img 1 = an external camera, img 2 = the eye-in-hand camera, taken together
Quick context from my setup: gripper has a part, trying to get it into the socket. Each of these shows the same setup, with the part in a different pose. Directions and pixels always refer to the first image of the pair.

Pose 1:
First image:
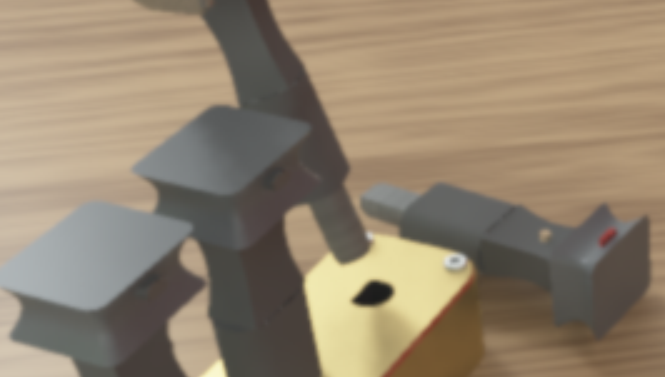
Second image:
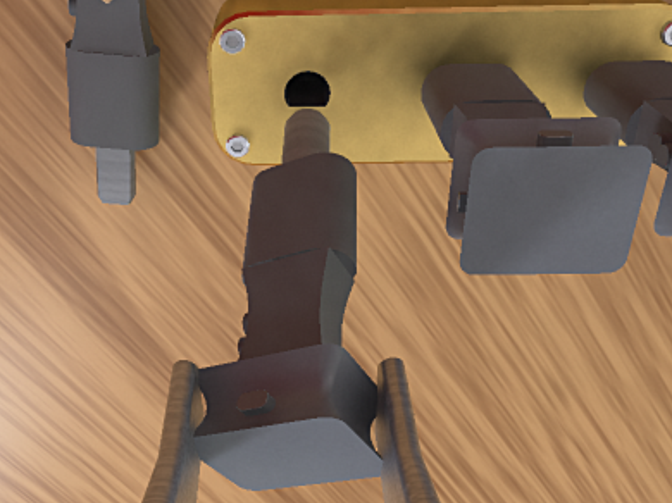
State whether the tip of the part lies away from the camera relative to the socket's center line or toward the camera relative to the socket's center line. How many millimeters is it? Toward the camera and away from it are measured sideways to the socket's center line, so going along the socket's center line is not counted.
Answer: 1.9 mm away

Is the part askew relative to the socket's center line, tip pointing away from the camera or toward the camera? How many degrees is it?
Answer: 17 degrees toward

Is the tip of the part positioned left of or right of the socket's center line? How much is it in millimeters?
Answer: 2.4 mm left

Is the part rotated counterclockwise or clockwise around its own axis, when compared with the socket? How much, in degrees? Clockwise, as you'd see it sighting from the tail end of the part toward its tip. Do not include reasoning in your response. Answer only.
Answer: 26 degrees counterclockwise
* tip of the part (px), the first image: (353, 257)
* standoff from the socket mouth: 8.3 mm

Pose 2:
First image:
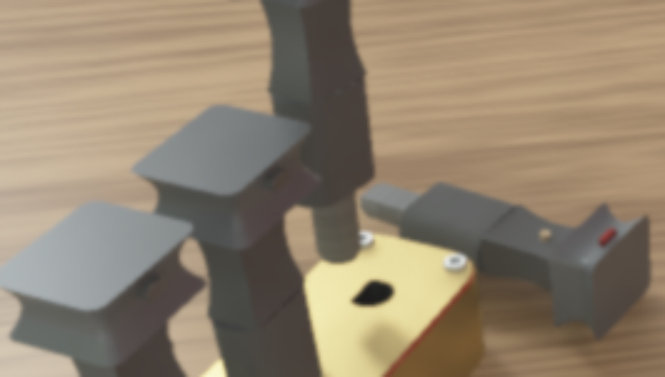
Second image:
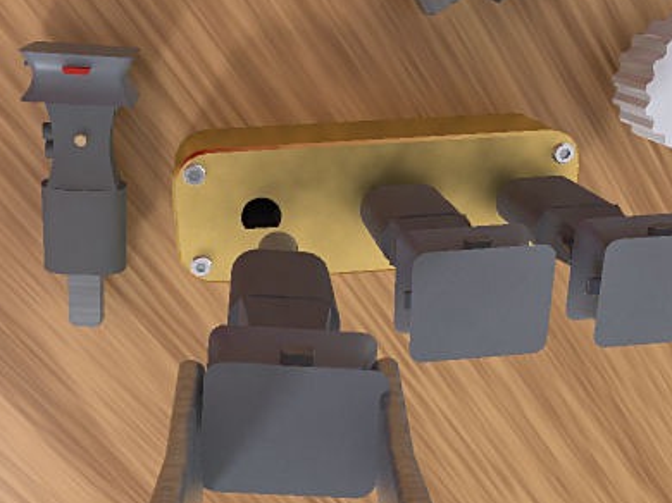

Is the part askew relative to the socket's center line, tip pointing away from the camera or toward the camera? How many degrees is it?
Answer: 3 degrees toward

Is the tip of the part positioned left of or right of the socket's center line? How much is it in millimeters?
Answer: 4.9 mm left

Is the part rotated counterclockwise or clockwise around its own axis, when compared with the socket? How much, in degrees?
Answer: 6 degrees clockwise
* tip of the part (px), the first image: (339, 255)
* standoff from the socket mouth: 10.3 mm

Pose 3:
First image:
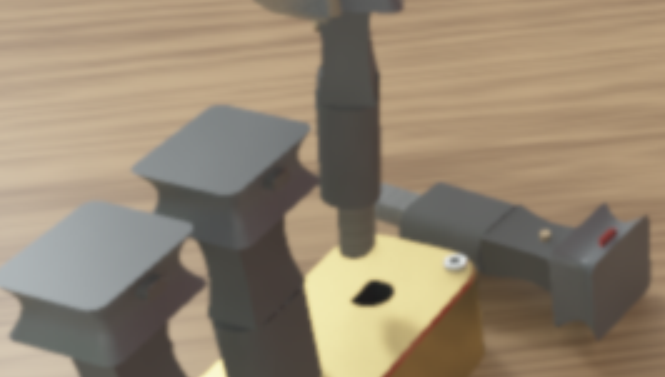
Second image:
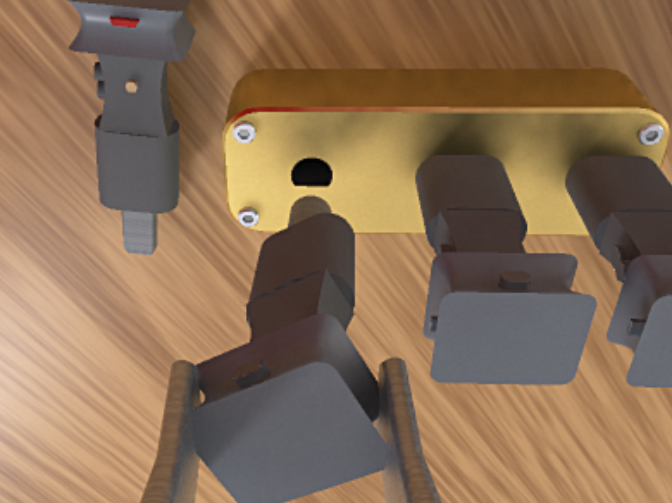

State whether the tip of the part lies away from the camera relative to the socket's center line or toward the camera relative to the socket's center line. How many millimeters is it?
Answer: 1.5 mm away

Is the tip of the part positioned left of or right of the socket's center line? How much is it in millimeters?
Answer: 2.1 mm left

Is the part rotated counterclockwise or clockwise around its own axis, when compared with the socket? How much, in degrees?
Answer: 30 degrees counterclockwise
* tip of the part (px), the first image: (353, 249)
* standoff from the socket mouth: 10.6 mm
